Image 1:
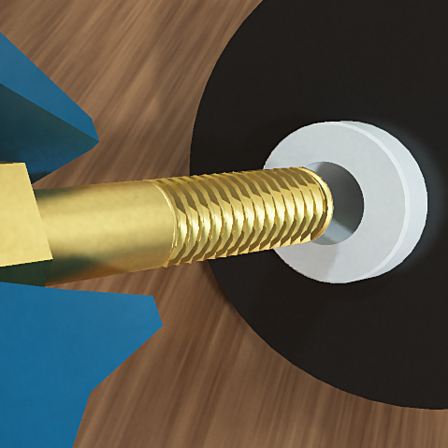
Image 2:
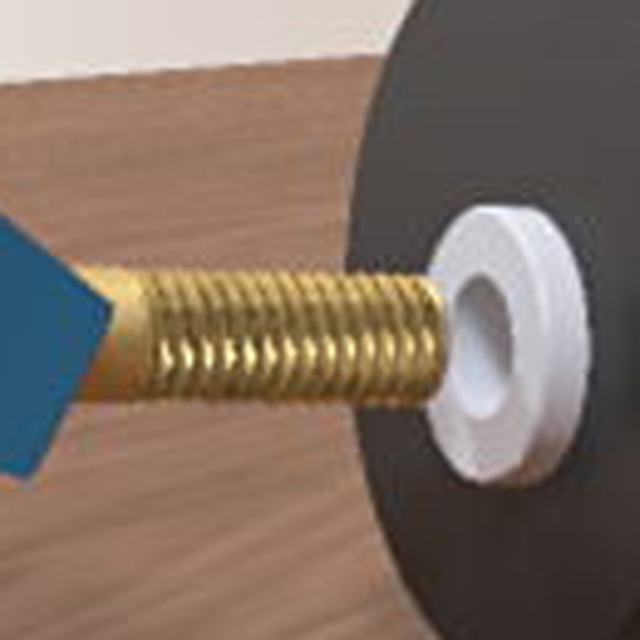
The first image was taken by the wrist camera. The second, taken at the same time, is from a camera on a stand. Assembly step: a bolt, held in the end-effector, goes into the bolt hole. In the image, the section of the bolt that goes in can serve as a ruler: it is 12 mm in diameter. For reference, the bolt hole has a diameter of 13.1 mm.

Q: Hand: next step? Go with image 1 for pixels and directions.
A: It's lined up and straight, so push it straight in.
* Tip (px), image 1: (298, 205)
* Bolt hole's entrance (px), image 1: (322, 203)
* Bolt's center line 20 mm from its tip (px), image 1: (197, 217)
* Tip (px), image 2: (423, 341)
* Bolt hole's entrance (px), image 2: (479, 346)
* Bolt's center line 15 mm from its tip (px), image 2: (270, 338)
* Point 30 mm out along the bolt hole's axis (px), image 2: (172, 341)
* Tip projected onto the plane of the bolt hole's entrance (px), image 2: (479, 341)
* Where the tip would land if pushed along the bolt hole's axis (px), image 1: (323, 201)
